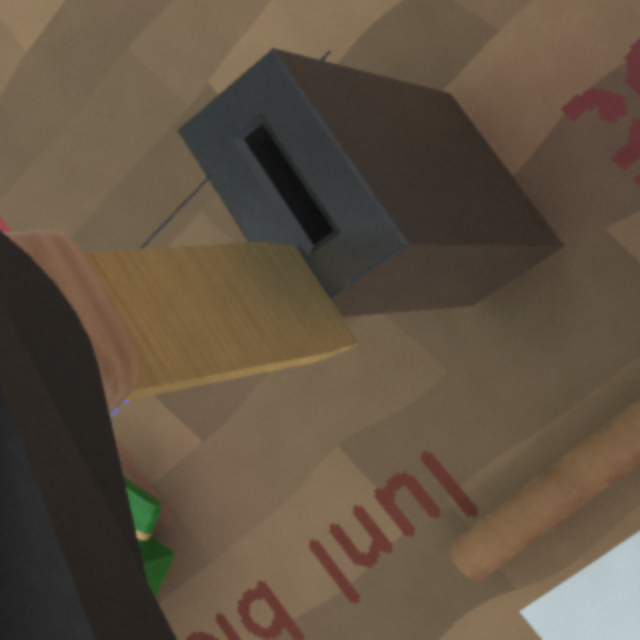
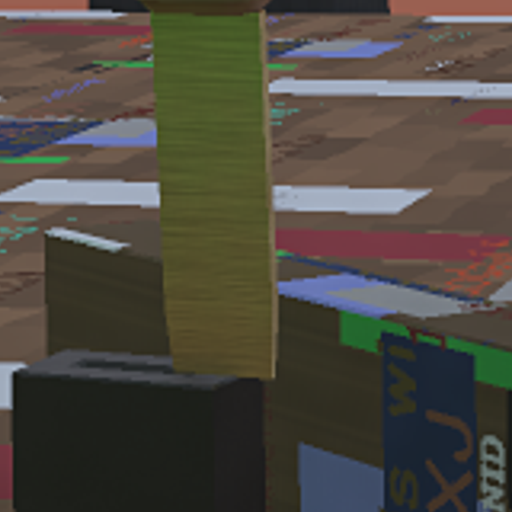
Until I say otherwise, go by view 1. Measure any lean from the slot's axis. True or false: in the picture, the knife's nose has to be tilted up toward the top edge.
False
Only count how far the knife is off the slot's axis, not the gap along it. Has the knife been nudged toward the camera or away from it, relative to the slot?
Toward it
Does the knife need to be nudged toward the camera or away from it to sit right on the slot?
Away from it
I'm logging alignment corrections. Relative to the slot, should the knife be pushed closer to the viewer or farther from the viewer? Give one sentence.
It should be pushed farther from the viewer.
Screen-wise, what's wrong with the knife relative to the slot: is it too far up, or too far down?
It's too far down on the screen.
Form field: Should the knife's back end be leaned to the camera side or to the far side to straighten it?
The back end should be leaned 3° to the camera side.
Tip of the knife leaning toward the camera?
Yes
